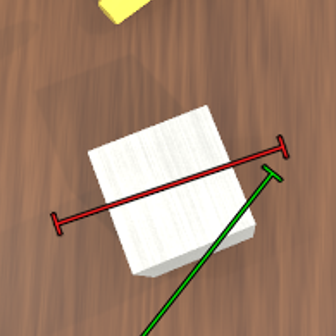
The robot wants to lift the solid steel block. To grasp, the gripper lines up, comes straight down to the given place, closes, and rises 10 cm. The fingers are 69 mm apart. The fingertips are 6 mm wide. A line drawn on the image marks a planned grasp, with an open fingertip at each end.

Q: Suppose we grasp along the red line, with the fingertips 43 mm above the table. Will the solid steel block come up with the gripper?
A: Yes.
